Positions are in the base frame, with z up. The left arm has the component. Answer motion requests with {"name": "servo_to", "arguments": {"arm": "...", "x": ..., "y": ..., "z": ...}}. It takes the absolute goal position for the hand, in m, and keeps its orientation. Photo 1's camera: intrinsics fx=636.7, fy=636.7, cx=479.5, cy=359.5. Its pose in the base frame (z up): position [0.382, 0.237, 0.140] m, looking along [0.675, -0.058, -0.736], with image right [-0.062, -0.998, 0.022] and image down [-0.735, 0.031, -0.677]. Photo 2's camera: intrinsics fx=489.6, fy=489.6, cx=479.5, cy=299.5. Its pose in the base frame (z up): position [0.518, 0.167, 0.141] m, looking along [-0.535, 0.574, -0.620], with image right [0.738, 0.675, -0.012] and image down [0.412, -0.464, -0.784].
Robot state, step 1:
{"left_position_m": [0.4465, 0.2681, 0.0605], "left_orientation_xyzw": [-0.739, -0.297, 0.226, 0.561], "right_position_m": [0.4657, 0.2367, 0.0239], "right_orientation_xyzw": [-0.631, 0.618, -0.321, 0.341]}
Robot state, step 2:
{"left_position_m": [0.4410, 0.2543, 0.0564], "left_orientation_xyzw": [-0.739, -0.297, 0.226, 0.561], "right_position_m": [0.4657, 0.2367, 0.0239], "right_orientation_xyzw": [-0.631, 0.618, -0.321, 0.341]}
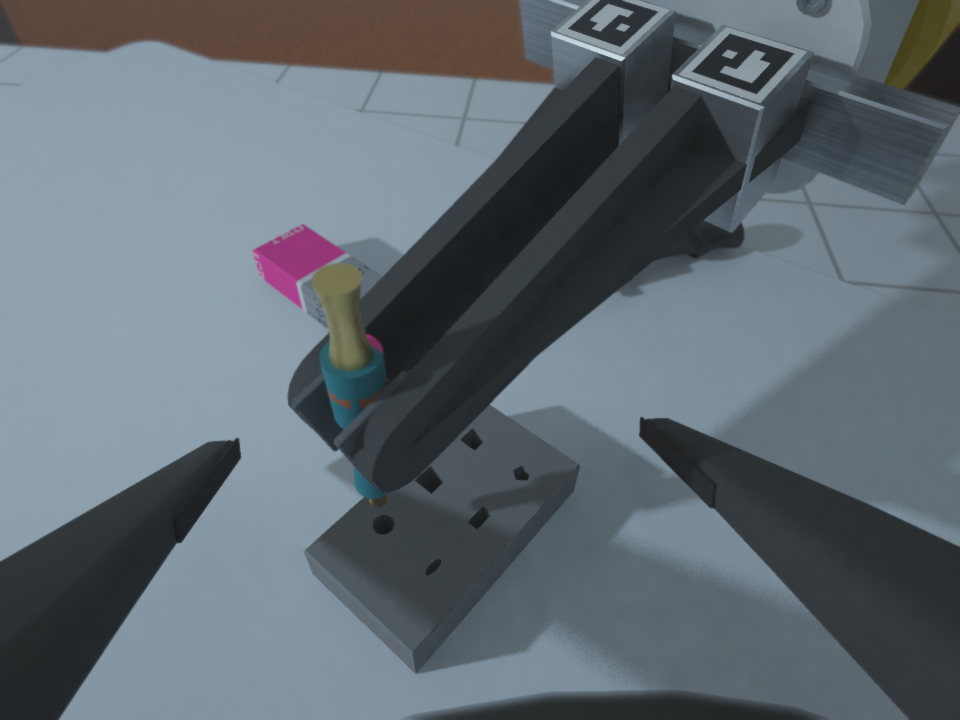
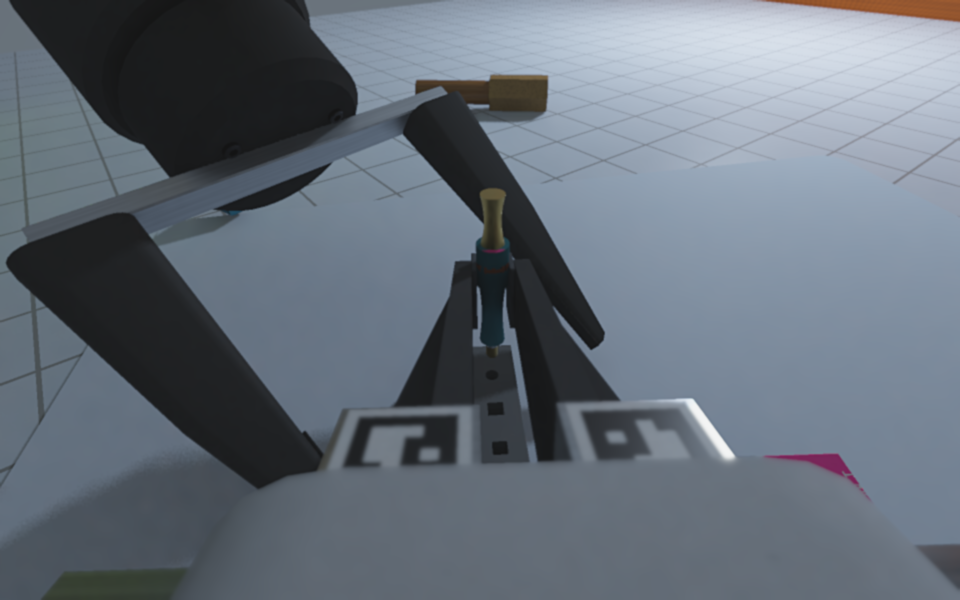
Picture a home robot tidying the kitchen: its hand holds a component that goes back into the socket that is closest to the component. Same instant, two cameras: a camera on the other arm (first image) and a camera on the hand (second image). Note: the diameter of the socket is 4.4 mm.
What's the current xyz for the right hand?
[0.4657, 0.2367, 0.0239]
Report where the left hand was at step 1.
[0.4465, 0.2681, 0.0605]
